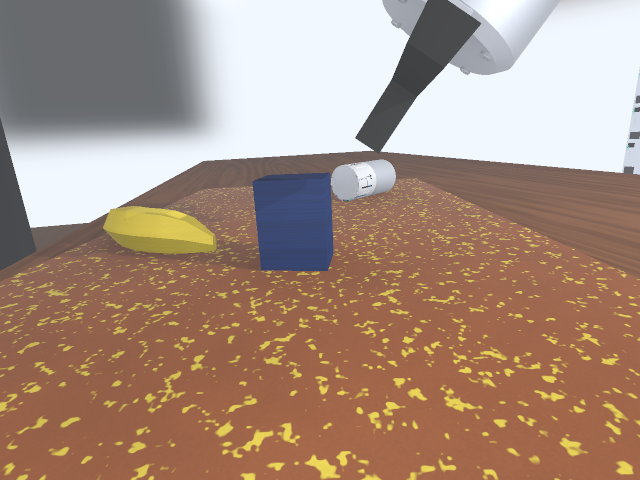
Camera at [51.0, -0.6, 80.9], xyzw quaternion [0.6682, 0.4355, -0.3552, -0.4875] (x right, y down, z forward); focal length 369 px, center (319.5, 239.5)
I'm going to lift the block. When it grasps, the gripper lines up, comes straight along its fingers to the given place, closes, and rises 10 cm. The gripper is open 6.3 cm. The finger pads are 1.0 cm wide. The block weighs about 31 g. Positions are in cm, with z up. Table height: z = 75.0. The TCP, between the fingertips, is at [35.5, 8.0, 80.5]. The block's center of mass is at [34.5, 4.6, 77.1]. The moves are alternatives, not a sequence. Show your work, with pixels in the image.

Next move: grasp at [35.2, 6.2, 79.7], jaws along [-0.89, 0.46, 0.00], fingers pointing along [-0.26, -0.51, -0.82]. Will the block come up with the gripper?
Open fingertips: [326, 170] and [335, 159]
Their height above the table: 4.7 cm
Way in: clear.
Between the pads: nothing. They close 0.5 cm short of it.
Answer: No.

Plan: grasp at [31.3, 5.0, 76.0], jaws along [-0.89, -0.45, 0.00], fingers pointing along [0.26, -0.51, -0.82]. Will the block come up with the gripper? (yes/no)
Open fingertips: [252, 221] and [329, 235]
Their height above the table: 1.0 cm
Way in: a finger hits the block at [331, 215].
Answer: no

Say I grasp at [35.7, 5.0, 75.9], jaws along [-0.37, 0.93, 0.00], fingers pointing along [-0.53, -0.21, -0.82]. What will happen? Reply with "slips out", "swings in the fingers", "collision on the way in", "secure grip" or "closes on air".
Open fingertips: [258, 268] and [359, 235]
Their height above the table: 0.9 cm
Way in: clear.
The fingers overlap it by 1.8 cm from their tips.
They meet a corner or a slope.
That's too steep for friction to hold.
Answer: slips out

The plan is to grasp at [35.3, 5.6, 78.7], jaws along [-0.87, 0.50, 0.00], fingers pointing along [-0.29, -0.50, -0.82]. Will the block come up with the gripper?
Open fingertips: [310, 198] and [329, 178]
Their height above the table: 3.7 cm
Way in: clear.
The fingers overlap it by 0.5 cm from their tips.
Width at the pads: 2.5 cm
Once gripped, the pads press on it head-on.
Weight: about 31 g
Center of mass: [296, 220]
The pads can hold that.
Answer: Yes.

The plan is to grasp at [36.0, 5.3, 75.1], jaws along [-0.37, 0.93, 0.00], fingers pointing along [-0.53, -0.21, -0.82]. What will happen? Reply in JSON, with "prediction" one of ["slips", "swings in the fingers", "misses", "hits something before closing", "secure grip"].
Open fingertips: [268, 287] and [367, 250]
Their height above the table: 0.1 cm
Way in: a finger hits the table at [383, 250].
Answer: {"prediction": "hits something before closing"}
